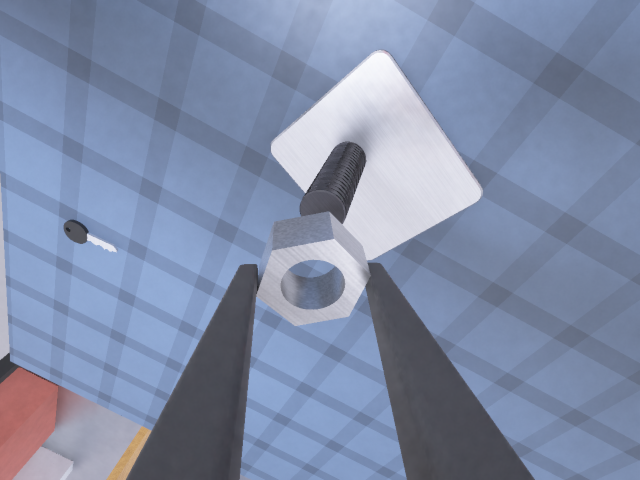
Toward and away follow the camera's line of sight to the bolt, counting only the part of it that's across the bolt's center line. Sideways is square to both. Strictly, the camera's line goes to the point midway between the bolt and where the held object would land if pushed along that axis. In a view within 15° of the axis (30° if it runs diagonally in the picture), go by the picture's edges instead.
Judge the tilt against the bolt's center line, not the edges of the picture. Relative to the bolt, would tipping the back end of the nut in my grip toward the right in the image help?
No
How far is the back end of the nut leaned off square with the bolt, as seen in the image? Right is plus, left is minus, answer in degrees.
16°
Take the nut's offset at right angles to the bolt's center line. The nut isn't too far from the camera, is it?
Yes, it is.
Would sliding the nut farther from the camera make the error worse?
Yes
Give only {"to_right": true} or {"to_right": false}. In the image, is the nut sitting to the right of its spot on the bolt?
{"to_right": true}
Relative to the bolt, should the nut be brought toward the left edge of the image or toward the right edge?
It should be brought toward the left edge.
